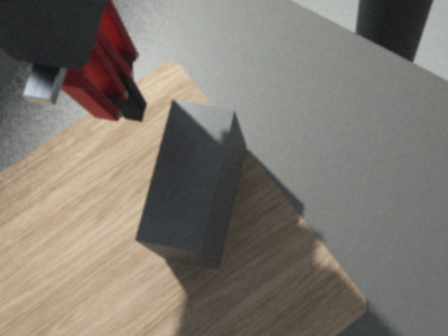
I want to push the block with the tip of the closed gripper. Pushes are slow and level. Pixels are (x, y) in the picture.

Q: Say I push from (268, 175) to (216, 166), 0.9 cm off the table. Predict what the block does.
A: It slides, and turns counterclockwise by about 15° (seen from above).
